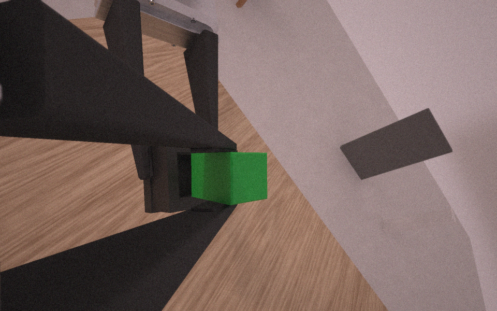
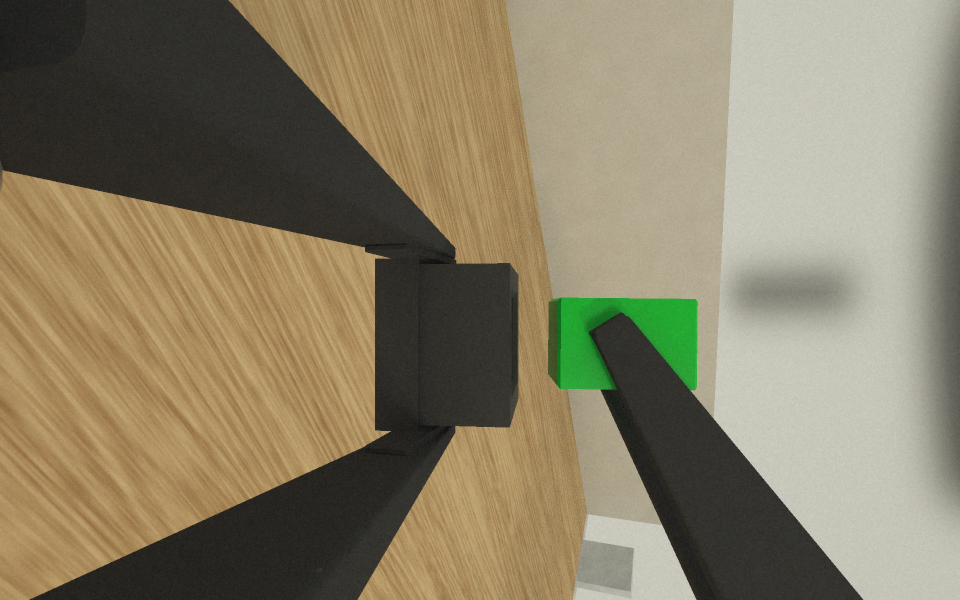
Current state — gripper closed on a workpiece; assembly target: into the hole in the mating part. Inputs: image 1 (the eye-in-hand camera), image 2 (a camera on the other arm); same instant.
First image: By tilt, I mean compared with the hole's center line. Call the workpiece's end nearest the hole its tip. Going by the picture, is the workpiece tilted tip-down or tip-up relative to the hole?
tip-up
